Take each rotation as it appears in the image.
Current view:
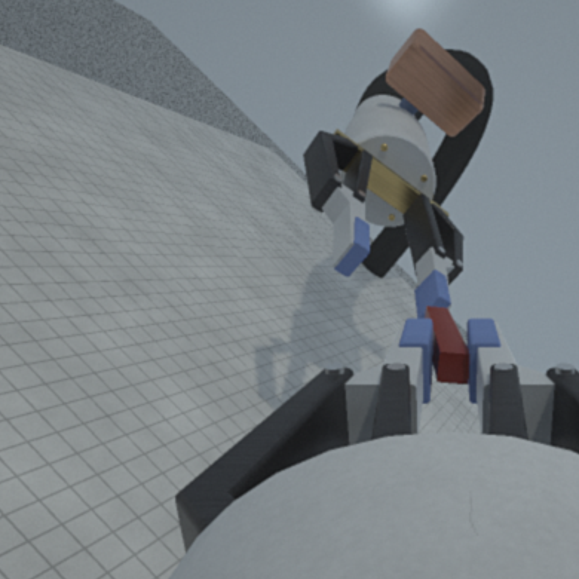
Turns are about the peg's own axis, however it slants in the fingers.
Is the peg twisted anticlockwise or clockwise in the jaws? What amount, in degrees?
7 deg clockwise
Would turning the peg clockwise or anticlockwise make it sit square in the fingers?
Anticlockwise
